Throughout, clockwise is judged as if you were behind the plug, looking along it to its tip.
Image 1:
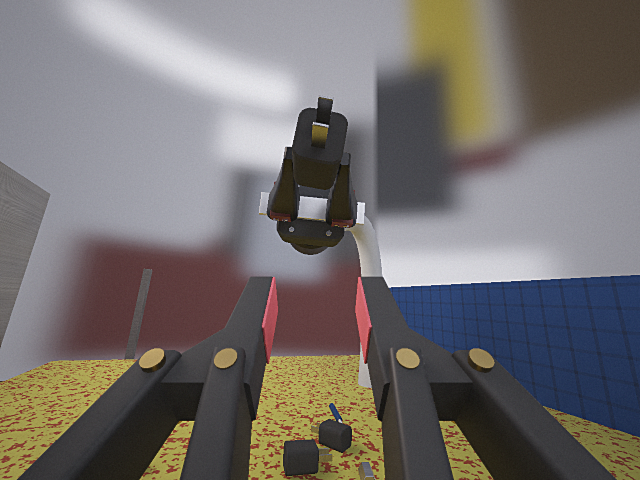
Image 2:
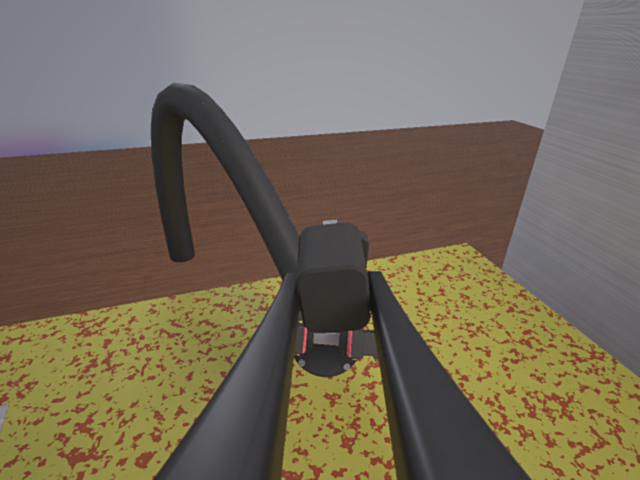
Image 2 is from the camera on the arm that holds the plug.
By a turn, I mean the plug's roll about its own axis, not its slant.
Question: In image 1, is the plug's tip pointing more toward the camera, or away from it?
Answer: Toward

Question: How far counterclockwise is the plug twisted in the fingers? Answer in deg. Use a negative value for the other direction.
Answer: 5

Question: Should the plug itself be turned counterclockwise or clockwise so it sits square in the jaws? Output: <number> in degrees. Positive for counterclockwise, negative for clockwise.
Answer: -5
